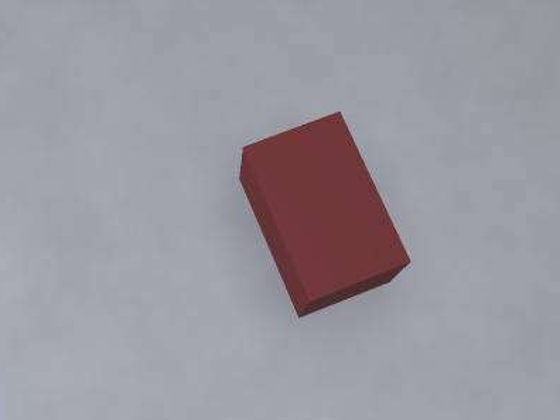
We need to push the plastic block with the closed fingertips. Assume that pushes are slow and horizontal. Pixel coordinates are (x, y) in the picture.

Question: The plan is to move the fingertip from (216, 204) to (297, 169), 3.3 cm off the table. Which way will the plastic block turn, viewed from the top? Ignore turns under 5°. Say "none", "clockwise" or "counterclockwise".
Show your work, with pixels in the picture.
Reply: In the picture, it goes mostly right.
The center of mass is at (318, 217).
The push's line passes above the center of mass.
Pushing right, above the center of mass, turns it clockwise.
Answer: clockwise
